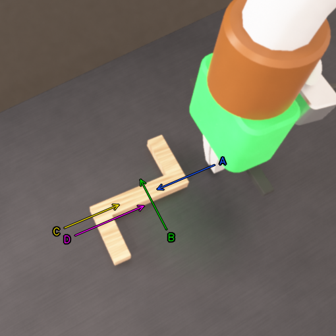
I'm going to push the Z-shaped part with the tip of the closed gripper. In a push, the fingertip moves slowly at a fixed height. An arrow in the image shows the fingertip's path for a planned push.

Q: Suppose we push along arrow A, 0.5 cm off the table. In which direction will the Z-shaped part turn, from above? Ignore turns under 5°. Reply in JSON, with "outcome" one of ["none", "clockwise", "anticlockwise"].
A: {"outcome": "none"}
